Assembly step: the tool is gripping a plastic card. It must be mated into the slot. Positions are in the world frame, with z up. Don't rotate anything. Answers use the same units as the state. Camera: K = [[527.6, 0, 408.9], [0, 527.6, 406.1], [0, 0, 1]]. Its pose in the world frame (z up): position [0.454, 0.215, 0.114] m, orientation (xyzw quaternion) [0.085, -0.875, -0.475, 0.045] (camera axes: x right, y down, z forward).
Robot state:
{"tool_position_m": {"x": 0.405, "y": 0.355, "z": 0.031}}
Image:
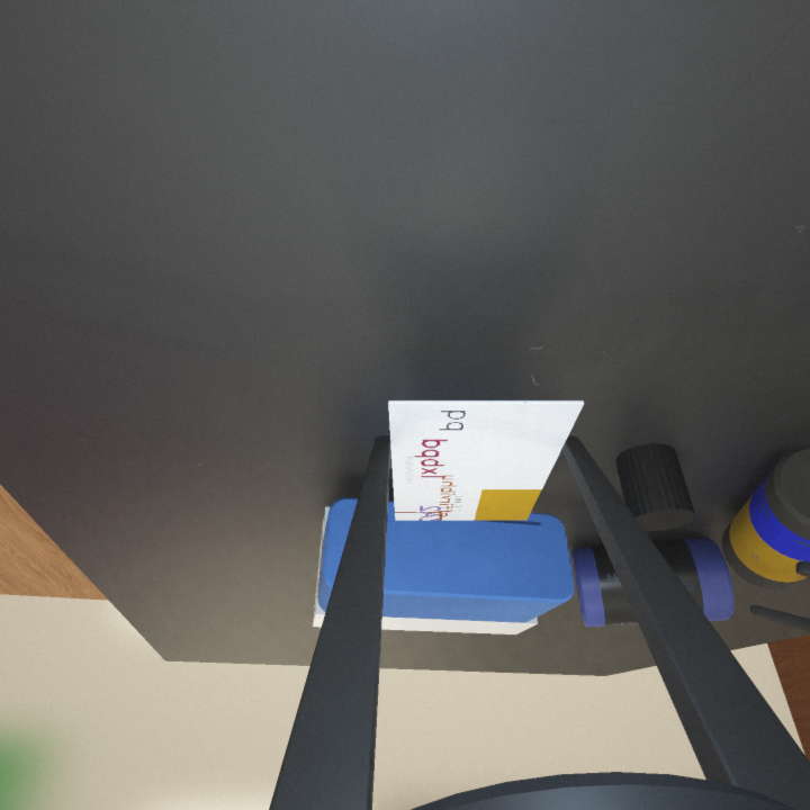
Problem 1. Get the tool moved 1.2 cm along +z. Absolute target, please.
{"x": 0.405, "y": 0.355, "z": 0.043}

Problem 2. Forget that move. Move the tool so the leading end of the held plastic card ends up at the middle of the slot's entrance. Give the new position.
{"x": 0.381, "y": 0.389, "z": 0.017}
